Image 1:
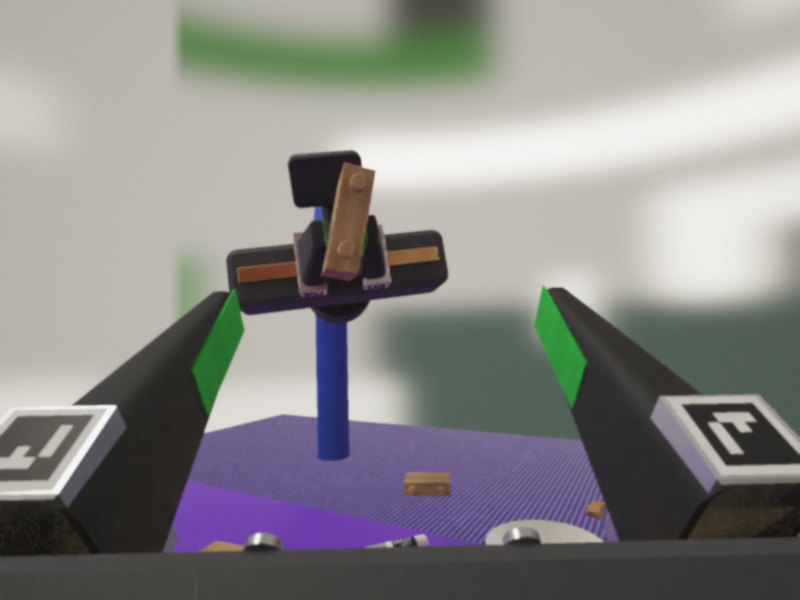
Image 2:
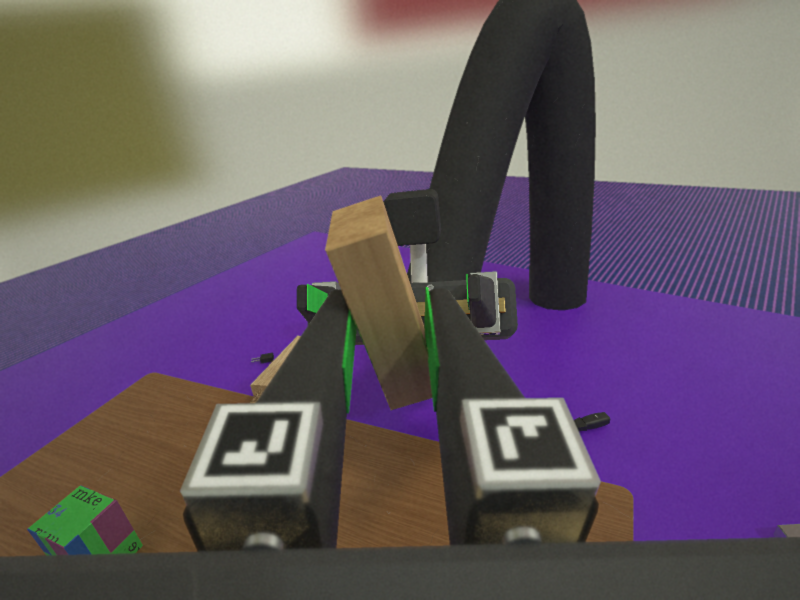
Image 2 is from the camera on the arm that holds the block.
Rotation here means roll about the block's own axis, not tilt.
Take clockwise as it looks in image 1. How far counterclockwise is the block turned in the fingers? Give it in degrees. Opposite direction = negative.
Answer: -17
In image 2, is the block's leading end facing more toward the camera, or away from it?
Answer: away
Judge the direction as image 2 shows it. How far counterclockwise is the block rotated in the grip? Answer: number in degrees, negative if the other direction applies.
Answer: 17
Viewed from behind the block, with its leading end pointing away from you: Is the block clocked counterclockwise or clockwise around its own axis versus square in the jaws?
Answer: counterclockwise
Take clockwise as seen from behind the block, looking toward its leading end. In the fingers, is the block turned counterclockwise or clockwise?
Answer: counterclockwise
